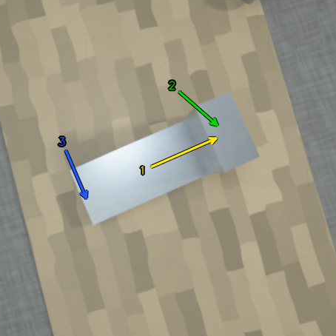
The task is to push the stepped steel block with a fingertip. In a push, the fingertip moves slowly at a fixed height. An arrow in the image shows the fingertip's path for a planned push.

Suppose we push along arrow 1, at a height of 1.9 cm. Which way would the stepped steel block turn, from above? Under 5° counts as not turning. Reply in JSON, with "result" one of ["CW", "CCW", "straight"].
{"result": "straight"}
